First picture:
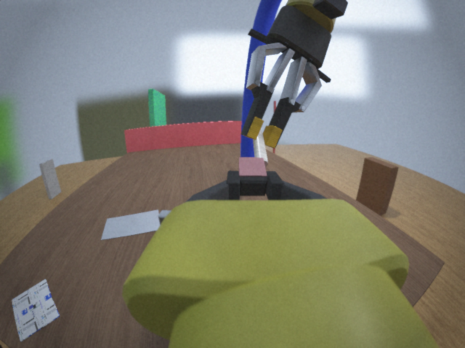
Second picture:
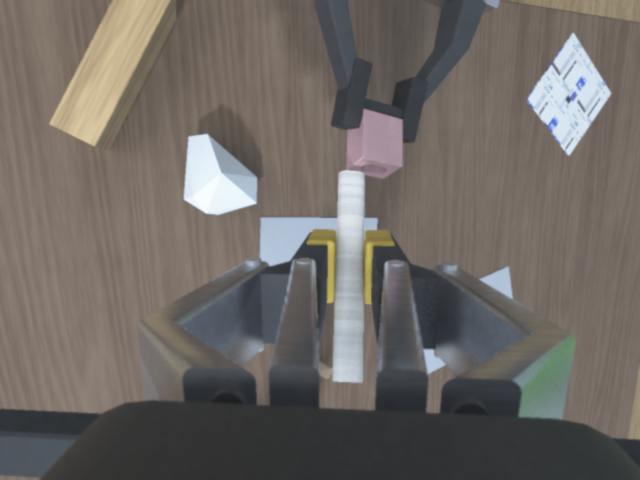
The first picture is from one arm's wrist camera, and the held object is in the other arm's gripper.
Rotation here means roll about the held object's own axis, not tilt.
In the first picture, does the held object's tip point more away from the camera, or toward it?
toward

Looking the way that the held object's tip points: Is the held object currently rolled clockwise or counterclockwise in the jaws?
clockwise
